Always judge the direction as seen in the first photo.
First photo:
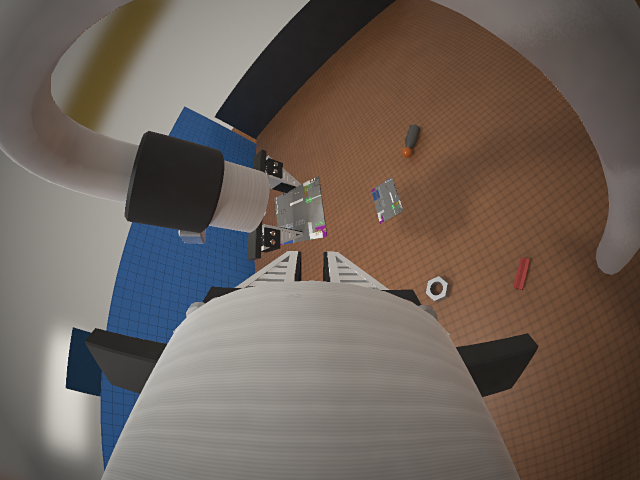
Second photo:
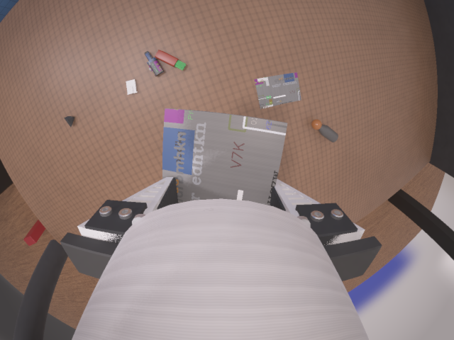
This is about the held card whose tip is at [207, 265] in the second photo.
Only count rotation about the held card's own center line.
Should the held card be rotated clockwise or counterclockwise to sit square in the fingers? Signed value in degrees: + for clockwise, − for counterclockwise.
12.1
